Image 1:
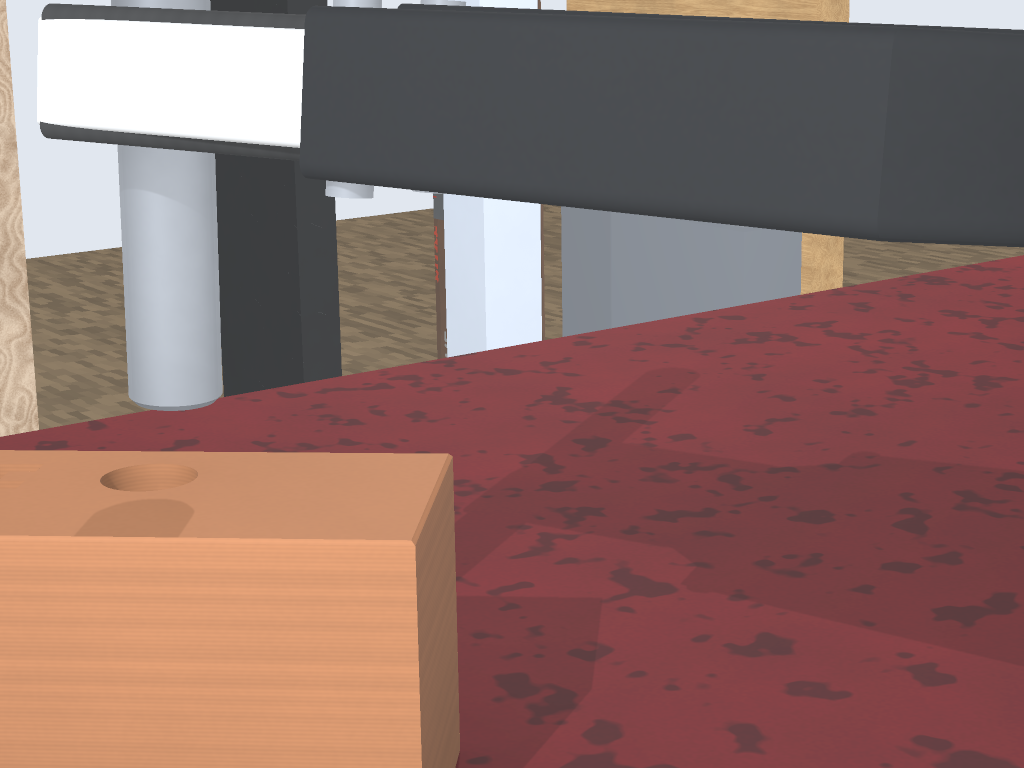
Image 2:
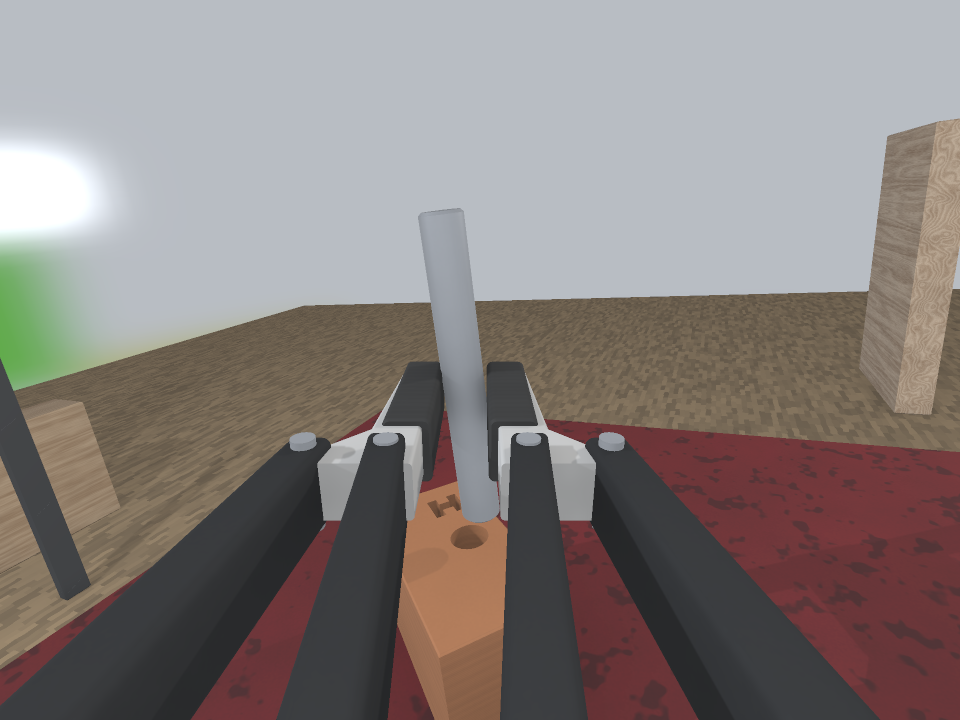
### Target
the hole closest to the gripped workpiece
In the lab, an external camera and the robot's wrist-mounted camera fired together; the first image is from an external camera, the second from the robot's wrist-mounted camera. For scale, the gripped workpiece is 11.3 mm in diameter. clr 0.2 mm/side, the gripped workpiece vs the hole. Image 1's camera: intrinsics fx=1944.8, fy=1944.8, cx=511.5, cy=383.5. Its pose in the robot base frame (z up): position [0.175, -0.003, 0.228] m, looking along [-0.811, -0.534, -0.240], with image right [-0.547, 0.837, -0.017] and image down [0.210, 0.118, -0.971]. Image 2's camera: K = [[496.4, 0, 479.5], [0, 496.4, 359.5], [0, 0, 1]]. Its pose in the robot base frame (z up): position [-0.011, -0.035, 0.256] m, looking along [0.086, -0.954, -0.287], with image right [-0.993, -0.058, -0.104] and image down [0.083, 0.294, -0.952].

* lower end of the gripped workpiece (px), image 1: [176, 399]
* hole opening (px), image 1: [149, 477]
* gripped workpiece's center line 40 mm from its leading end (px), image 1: [163, 69]
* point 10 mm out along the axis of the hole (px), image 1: [144, 397]
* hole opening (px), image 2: [469, 536]
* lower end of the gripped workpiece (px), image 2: [481, 512]
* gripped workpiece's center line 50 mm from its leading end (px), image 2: [459, 355]
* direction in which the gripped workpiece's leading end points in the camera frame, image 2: [0.11, 0.94, 0.32]
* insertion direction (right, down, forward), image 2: [0.10, 0.95, 0.29]
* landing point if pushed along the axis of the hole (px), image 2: [484, 537]
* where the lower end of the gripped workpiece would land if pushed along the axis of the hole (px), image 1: [180, 468]

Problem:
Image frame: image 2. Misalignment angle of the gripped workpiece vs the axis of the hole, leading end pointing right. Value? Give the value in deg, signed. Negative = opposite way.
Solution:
0.8

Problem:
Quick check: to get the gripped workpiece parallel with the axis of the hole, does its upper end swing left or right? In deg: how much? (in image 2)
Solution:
right, 0.8°

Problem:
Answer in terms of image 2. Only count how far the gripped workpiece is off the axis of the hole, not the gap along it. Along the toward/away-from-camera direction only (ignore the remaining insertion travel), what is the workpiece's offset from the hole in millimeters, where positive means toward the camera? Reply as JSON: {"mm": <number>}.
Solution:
{"mm": 1}

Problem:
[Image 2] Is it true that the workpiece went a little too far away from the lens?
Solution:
No

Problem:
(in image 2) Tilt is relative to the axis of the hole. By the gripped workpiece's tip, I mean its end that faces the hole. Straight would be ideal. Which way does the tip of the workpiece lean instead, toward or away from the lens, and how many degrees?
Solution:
Away from the lens, 2.0°

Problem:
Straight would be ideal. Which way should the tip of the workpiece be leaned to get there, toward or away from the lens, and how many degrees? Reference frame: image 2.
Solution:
Toward the lens, 2.0°
